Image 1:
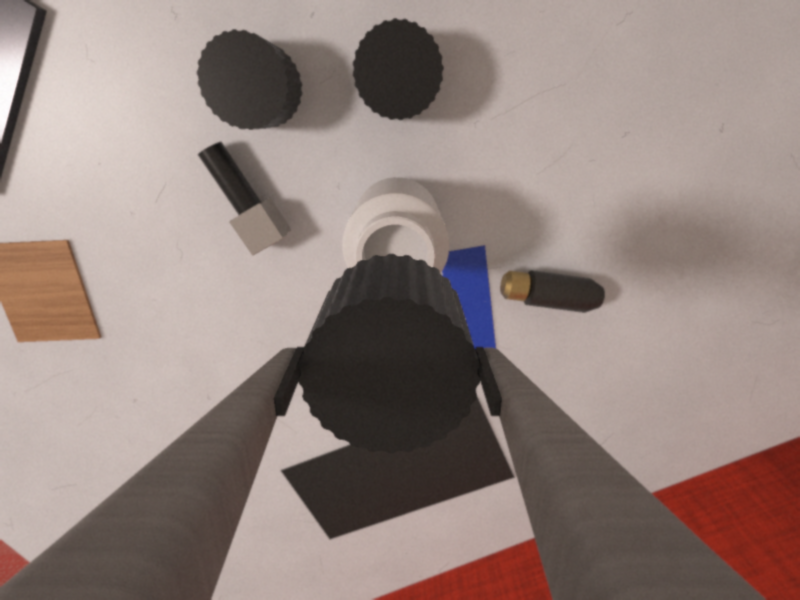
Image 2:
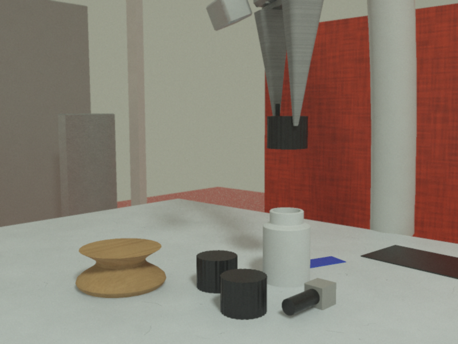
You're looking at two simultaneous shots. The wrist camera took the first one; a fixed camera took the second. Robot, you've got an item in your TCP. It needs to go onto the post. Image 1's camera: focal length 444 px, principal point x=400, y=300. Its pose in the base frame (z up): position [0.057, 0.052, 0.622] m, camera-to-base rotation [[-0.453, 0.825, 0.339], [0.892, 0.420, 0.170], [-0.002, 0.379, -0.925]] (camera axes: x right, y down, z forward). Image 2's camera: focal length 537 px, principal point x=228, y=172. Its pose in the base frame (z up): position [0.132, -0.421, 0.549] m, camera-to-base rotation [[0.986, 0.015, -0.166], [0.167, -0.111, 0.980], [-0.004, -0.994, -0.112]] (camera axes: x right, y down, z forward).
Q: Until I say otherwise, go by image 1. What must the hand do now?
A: It's lined up and straight, so guide it straight on.
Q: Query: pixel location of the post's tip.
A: x=395, y=257
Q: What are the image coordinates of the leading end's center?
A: x=392, y=321
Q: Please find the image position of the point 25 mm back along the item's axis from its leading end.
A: x=389, y=370
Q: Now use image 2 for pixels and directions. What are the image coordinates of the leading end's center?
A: x=287, y=148
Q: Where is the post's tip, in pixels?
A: x=286, y=210
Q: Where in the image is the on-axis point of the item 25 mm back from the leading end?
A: x=287, y=120
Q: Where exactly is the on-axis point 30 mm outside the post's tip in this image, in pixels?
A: x=286, y=178
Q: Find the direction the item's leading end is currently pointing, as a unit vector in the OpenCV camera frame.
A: [0.00, 0.99, 0.12]
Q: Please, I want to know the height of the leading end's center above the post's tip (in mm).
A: 58 mm
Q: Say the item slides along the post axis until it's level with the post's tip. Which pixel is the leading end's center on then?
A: x=286, y=210
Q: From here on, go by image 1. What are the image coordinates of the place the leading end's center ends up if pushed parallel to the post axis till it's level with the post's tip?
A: x=395, y=257
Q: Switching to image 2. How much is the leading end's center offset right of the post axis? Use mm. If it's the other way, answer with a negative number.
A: 0
